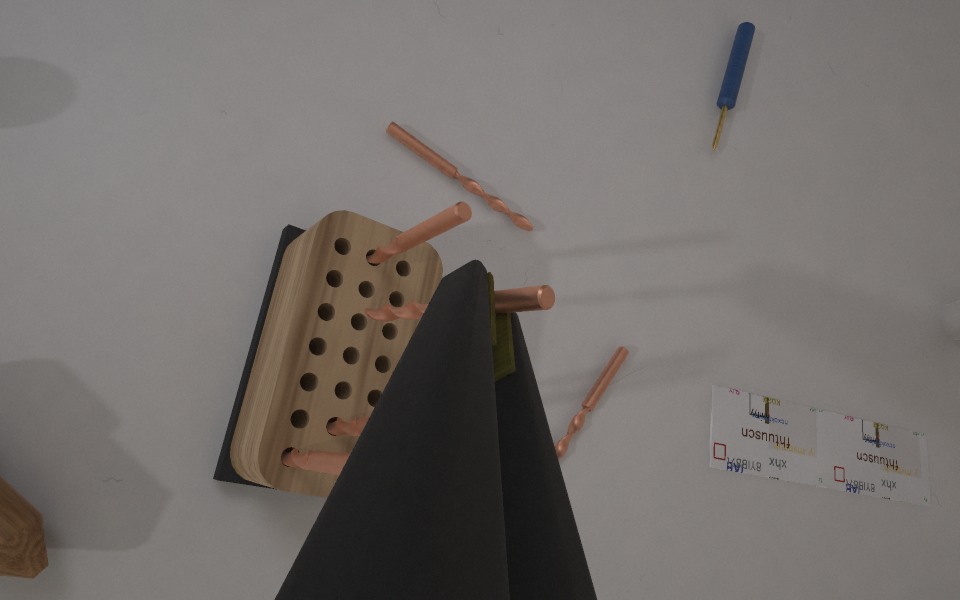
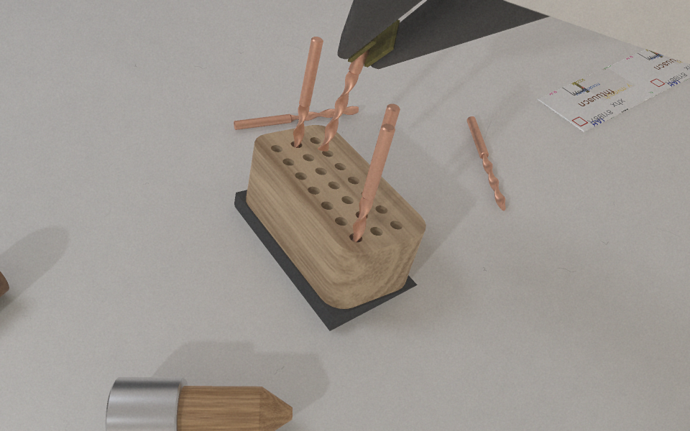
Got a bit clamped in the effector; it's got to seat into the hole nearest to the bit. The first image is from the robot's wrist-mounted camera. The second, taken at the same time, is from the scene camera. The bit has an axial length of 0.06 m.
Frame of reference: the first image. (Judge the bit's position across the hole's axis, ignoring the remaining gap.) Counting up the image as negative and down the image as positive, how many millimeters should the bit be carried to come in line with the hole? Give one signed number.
+1 mm
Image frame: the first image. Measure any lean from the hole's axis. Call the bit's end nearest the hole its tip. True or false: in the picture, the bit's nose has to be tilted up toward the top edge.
False
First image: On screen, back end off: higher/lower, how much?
Lower, 7°
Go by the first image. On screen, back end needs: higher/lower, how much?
Higher, 7°
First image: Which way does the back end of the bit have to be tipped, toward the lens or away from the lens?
Toward the lens
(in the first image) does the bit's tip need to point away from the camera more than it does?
yes
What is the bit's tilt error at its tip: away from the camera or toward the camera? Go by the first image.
The tip is off by 4° toward the camera.
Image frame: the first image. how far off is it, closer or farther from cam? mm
closer, 1 mm
